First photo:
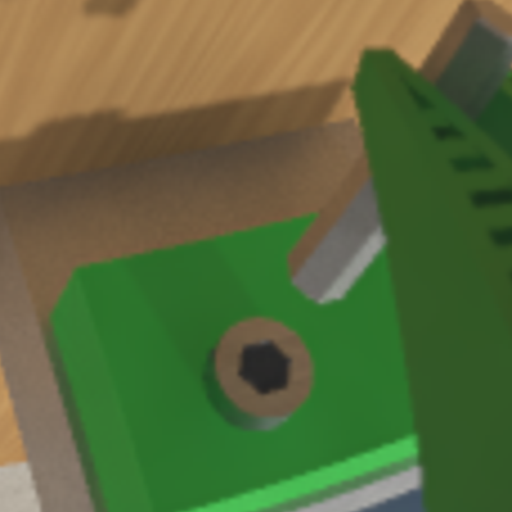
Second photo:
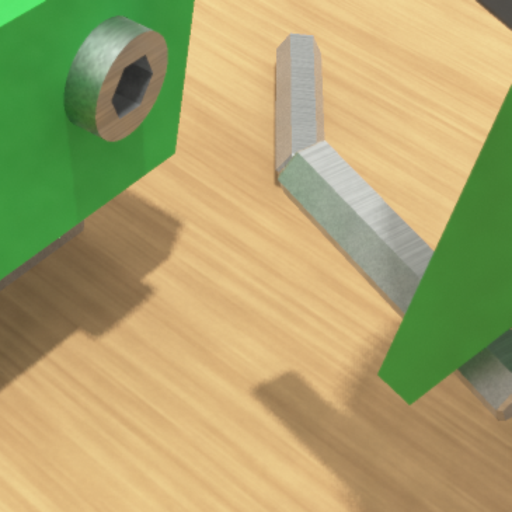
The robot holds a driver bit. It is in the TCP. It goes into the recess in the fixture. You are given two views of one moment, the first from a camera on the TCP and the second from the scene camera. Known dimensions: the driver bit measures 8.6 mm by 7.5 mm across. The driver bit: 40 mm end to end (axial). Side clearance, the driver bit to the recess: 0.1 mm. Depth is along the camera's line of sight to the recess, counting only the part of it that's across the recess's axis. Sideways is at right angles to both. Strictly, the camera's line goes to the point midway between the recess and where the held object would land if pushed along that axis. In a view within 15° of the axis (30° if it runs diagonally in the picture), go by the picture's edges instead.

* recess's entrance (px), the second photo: [132, 87]
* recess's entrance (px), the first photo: [265, 367]
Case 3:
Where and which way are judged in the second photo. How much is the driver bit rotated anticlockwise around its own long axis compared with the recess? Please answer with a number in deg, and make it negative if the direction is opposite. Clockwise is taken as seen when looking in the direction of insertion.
5
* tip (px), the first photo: [311, 279]
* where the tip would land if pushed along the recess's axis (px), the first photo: [242, 361]
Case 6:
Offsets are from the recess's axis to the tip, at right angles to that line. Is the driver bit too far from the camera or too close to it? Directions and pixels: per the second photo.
Too far from the camera, by 3.6 mm.
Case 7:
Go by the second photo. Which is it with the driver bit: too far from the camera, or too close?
Too far from the camera, 3.6 mm.
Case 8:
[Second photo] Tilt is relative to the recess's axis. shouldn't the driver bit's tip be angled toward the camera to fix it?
yes
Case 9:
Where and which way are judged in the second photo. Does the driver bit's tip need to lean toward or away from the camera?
It needs to lean toward the camera.
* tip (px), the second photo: [302, 164]
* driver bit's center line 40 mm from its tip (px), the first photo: [497, 19]
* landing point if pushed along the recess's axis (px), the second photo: [145, 88]
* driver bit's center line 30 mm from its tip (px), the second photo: [464, 333]
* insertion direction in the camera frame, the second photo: [-0.77, -0.46, 0.44]
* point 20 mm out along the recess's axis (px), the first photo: [323, 302]
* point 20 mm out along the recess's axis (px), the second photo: [261, 149]
